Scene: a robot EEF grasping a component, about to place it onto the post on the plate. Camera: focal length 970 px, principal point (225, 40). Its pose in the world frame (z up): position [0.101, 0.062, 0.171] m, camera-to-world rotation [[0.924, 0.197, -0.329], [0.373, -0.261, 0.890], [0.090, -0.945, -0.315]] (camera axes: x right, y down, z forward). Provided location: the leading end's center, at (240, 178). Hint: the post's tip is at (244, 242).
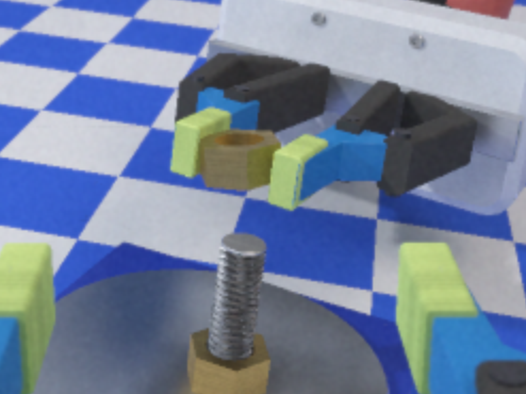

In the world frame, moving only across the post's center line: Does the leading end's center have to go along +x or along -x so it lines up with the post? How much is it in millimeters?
5 mm +x
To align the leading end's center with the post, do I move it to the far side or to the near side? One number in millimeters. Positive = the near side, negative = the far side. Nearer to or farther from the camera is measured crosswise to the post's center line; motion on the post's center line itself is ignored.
9
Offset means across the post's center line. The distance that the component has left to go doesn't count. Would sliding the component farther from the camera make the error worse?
Yes
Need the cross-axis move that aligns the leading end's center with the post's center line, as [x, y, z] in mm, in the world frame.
[5.5, -7.3, 0.5]
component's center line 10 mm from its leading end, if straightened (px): (245, 141)
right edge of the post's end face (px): (266, 245)
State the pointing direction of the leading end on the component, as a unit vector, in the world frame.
[0.17, -0.10, -0.98]
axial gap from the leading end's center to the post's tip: 13 mm
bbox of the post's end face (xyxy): [221, 232, 266, 253]
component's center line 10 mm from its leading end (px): (239, 140)
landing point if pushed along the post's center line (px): (234, 226)
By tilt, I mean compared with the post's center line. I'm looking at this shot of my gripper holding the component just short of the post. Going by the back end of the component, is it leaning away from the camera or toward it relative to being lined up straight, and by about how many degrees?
Away from the camera, 5°
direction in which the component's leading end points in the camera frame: [0.04, 0.99, 0.16]
